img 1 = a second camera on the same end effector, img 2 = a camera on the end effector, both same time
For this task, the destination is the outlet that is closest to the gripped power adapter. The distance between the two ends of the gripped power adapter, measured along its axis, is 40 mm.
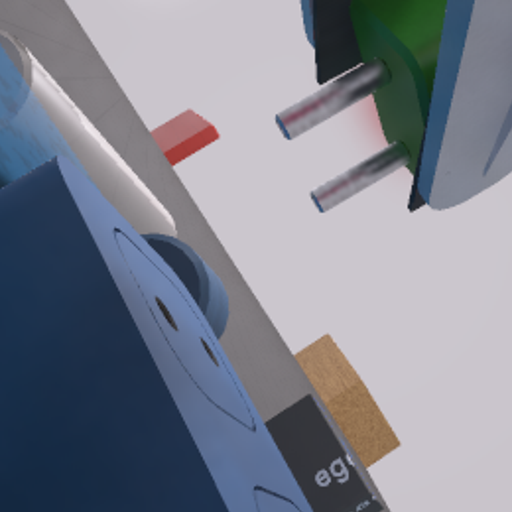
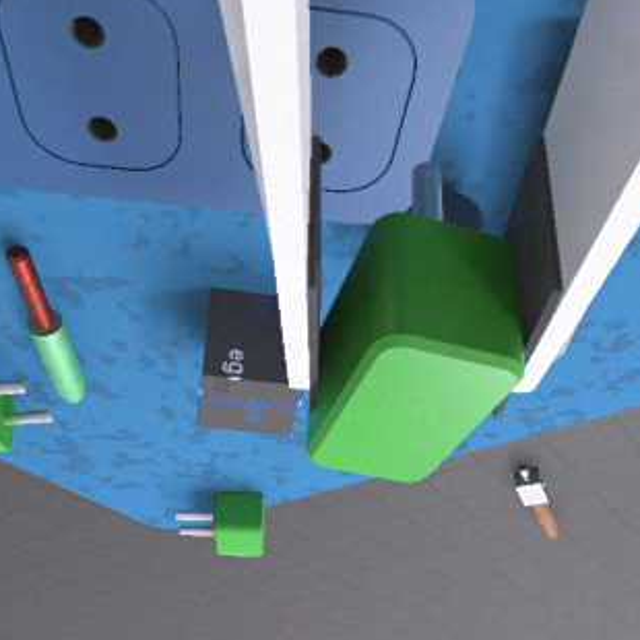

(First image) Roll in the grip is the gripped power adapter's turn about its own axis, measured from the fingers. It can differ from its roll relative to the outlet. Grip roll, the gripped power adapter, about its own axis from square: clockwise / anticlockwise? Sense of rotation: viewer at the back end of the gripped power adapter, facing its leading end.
Clockwise
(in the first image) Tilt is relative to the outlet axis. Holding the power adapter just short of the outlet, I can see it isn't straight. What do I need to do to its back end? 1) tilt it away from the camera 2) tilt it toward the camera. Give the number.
1
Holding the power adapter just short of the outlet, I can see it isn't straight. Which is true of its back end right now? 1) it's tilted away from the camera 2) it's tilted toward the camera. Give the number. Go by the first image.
2
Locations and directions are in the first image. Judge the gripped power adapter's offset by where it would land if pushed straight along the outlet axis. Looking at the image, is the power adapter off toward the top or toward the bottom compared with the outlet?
It's off toward the top of the image.
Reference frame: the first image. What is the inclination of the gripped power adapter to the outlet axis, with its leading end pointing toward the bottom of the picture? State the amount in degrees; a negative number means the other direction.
-1.4
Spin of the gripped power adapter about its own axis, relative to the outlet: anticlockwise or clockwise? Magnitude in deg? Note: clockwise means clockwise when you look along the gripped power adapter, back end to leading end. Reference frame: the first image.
Clockwise, 9.7°
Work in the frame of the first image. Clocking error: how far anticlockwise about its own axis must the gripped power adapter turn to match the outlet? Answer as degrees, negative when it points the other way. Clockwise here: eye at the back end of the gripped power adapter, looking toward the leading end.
9.7
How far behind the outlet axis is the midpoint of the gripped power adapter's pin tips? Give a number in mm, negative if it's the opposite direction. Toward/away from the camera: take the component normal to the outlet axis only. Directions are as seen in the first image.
3.4
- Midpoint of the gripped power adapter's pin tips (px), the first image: (298, 168)
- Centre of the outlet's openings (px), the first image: (189, 334)
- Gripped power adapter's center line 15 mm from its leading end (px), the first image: (380, 121)
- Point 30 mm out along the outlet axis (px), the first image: (359, 227)
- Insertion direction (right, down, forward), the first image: [-0.84, 0.53, -0.11]
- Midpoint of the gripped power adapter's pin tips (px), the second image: (401, 215)
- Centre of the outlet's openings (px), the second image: (324, 110)
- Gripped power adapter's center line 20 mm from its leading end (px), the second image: (403, 310)
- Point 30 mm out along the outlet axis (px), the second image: (322, 233)
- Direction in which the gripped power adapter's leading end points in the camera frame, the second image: [0.05, -0.89, 0.46]
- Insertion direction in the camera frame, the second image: [0.01, -0.90, 0.44]
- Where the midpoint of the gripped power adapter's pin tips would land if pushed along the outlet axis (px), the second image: (395, 104)
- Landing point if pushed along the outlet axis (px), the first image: (147, 261)
